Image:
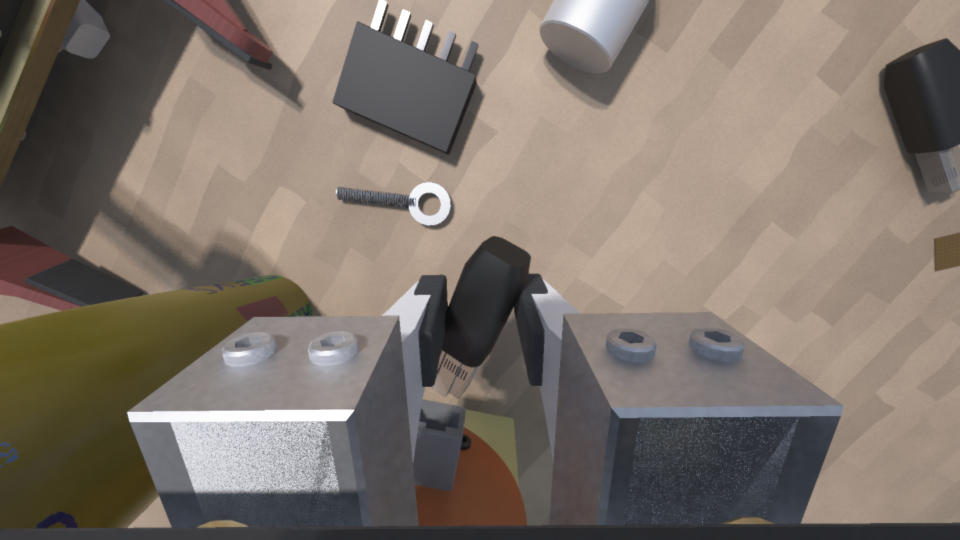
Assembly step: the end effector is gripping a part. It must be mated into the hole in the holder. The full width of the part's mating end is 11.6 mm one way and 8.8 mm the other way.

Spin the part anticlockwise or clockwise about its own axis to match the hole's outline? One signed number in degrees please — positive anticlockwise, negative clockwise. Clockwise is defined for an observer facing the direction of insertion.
20

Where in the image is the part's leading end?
(447, 381)

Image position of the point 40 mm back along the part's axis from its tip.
(497, 270)

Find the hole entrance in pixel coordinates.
(438, 416)

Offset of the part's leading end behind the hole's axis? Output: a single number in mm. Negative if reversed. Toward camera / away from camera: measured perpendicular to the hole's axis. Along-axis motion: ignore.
1.6

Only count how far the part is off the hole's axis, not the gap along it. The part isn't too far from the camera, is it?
Yes, it is.

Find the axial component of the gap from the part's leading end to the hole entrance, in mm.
10.8 mm

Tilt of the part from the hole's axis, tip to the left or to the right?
left

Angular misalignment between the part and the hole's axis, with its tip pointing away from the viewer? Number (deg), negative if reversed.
18

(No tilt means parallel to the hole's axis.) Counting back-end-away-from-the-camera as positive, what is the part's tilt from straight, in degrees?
-18 degrees

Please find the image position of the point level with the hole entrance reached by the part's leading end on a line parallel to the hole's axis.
(441, 413)
